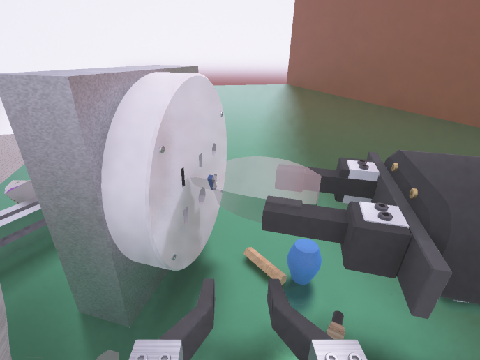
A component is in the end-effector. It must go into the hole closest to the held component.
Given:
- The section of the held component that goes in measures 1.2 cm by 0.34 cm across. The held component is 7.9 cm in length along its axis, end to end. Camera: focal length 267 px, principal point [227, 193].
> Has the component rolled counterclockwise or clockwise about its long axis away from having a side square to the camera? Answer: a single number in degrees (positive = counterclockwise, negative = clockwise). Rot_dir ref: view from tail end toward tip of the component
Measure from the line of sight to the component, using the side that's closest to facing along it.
-33
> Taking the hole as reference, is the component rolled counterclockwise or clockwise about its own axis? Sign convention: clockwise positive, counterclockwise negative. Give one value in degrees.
-30
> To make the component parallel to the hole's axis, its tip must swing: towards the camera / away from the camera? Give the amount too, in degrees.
2 degrees towards
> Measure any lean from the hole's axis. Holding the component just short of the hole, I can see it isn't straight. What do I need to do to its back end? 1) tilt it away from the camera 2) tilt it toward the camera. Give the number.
1
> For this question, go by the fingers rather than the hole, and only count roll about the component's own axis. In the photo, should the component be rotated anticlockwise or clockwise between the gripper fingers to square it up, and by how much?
It should be rotated 30° clockwise between the fingers.
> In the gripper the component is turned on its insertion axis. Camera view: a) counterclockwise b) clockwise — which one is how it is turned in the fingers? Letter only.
a
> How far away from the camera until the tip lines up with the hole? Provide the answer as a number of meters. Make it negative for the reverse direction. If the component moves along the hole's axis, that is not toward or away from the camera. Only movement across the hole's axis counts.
-0.0093
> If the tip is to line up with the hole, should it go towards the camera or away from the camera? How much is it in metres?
0.0093 m towards
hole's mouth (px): [183, 177]
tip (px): [191, 179]
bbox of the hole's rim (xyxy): [180, 166, 185, 187]
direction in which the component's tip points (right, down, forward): [-0.95, -0.16, 0.28]
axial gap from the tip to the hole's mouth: 0.0022 m
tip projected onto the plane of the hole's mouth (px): [188, 179]
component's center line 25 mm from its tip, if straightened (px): [228, 184]
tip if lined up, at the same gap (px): [186, 177]
